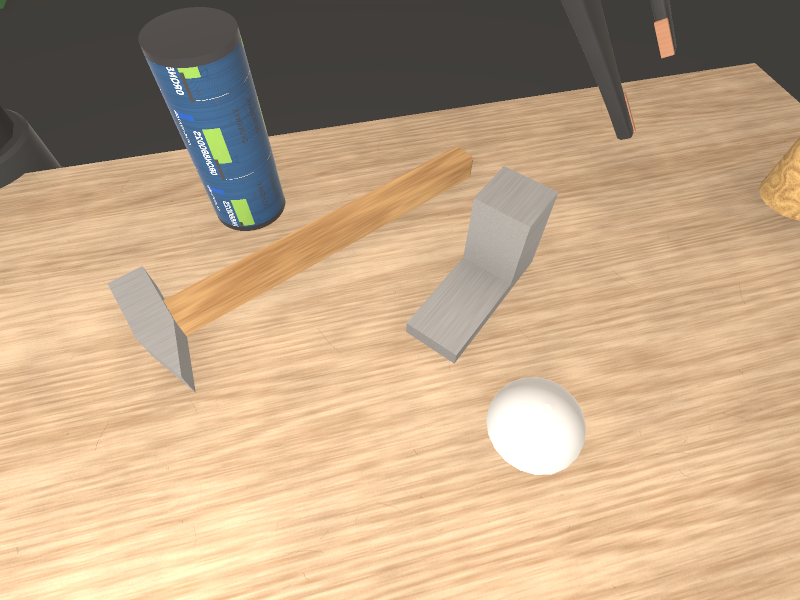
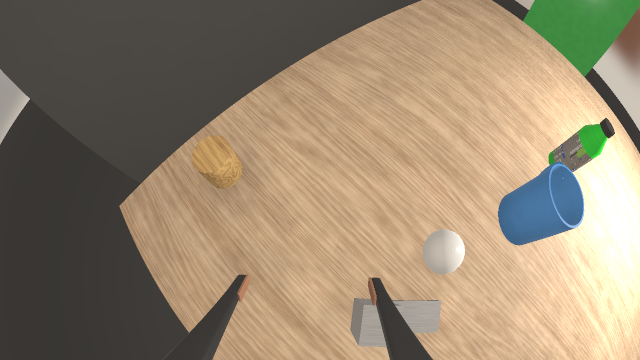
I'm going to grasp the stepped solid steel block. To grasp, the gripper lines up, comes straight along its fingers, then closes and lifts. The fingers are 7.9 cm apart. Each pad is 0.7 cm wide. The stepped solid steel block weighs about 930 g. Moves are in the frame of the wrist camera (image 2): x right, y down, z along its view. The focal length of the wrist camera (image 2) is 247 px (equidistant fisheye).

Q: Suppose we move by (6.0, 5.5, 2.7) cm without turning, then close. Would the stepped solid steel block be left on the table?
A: Yes.

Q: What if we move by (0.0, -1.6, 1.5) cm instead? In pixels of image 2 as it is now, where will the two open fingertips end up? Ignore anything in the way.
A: (253, 250) and (365, 252)

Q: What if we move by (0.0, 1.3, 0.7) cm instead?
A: (252, 291) and (364, 293)

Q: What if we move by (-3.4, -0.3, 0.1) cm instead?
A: (205, 270) and (317, 278)

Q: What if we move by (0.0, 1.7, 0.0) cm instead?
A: (251, 300) and (366, 303)

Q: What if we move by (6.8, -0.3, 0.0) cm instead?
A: (351, 277) and (457, 268)

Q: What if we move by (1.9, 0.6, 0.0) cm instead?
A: (277, 287) and (394, 286)

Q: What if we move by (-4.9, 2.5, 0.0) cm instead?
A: (191, 301) and (293, 314)

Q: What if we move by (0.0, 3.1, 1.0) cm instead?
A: (256, 310) and (363, 313)
